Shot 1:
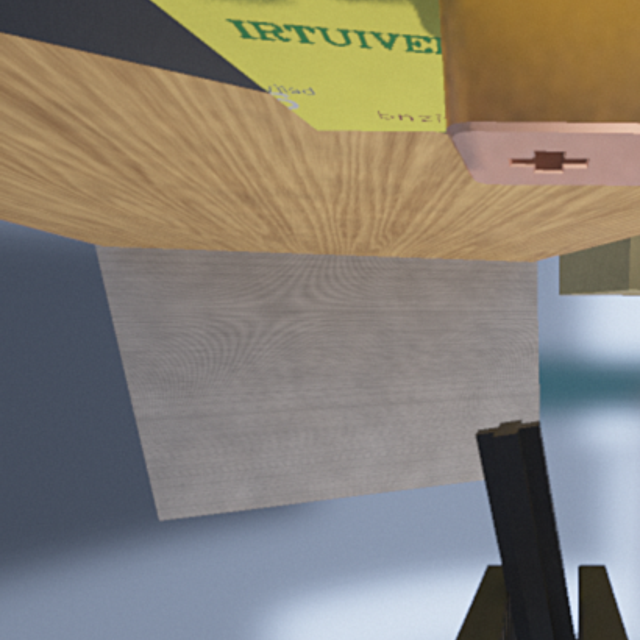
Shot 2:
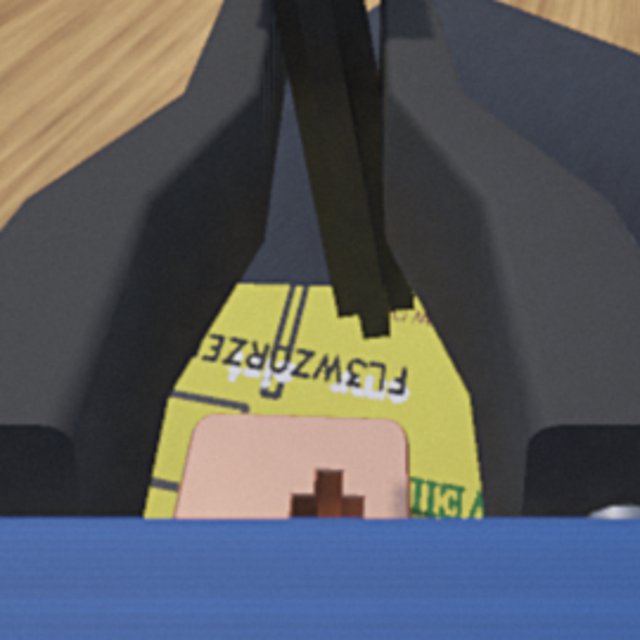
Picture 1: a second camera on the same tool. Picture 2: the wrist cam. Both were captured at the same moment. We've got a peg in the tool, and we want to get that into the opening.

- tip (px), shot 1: [508, 427]
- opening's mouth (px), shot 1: [548, 163]
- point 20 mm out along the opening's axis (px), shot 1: [549, 302]
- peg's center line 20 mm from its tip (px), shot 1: [527, 532]
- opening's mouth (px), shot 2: [326, 511]
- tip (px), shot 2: [376, 301]
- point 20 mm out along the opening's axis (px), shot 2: [325, 417]
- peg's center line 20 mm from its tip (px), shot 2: [355, 188]
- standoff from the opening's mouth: 40.8 mm
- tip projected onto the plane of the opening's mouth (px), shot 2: [374, 503]
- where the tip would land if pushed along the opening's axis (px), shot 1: [500, 165]
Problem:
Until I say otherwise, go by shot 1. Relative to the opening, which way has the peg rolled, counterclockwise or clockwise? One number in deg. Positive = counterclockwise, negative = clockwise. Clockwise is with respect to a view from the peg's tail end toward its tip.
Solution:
+1.8
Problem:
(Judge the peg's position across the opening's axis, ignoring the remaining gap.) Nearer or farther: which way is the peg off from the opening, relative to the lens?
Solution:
Farther
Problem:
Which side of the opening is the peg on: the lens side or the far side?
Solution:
the far side
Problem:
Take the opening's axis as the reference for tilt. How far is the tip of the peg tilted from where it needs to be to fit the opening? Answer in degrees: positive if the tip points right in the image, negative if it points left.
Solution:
-8.6°
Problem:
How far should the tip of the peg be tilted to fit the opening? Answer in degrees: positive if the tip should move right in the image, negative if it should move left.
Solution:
+8.6°
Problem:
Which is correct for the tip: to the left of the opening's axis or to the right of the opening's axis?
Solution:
left
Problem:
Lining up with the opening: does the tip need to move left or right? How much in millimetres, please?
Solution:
right, 7.3 mm
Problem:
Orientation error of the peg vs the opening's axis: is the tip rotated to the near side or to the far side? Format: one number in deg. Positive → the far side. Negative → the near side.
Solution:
+0.9
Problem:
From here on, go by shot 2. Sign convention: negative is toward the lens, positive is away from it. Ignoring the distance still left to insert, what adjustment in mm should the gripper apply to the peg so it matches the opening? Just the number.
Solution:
-1.0
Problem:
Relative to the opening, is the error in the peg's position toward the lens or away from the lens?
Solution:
Away from the lens
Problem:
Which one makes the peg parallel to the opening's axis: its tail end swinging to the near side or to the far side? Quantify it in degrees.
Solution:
far side, 0.2 deg
